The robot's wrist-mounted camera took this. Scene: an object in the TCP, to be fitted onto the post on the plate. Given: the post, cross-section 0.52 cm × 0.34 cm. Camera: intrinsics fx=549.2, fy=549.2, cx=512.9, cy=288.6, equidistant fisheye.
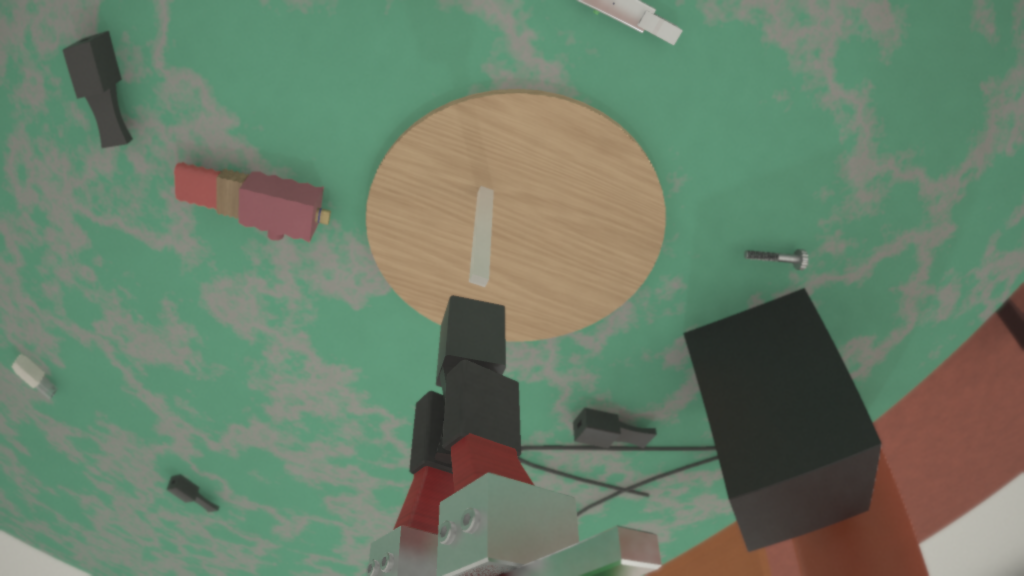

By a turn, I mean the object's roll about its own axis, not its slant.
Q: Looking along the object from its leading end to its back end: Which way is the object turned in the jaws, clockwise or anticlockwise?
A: Clockwise

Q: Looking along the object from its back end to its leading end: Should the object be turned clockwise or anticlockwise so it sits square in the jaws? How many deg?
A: 19° clockwise

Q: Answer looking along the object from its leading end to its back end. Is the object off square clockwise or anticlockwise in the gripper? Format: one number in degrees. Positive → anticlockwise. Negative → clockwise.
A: -19
